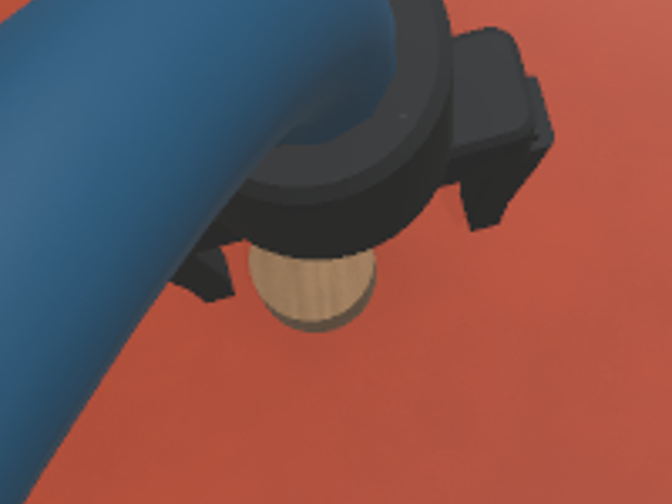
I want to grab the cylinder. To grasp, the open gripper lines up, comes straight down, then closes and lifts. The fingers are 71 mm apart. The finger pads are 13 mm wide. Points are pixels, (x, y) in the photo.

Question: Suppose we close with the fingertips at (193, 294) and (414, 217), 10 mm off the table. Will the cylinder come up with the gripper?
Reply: Yes
